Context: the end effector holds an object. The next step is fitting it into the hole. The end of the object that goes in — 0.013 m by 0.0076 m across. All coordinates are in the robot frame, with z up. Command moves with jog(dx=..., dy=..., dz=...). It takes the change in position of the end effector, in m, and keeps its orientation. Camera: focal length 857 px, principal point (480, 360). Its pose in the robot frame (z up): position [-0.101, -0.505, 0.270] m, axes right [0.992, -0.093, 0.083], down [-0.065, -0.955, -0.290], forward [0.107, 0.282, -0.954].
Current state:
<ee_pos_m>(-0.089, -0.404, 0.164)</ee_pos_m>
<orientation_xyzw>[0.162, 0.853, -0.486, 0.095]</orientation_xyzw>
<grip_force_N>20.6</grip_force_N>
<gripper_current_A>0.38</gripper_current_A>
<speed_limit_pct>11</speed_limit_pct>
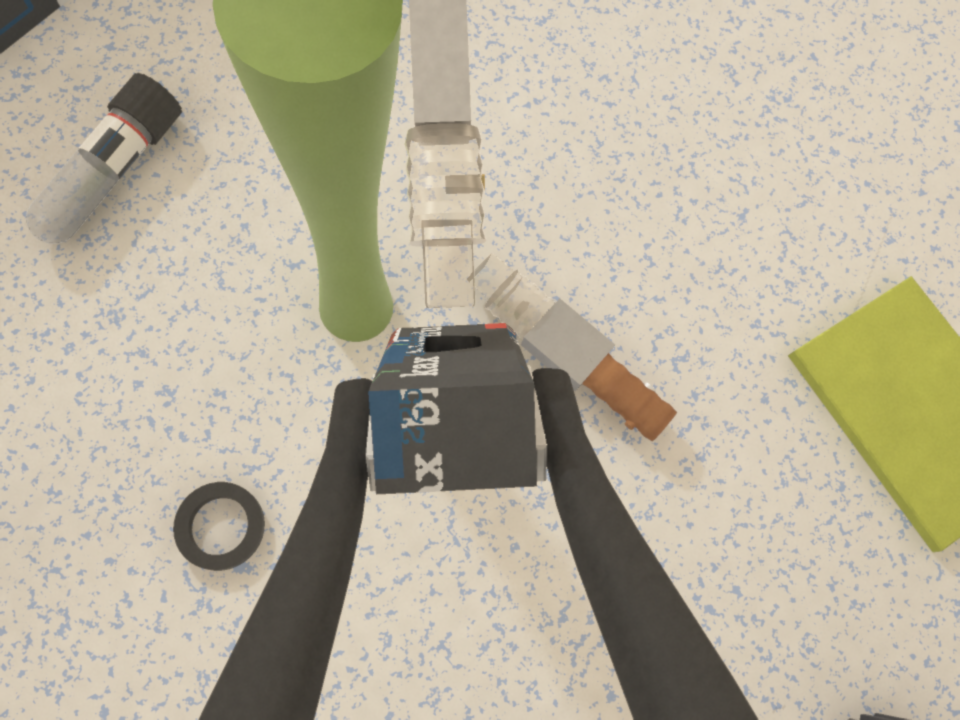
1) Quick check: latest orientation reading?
[0.162, 0.853, -0.486, 0.095]
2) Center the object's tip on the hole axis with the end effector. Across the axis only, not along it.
jog(dx=0.000, dy=0.001, dz=-0.002)
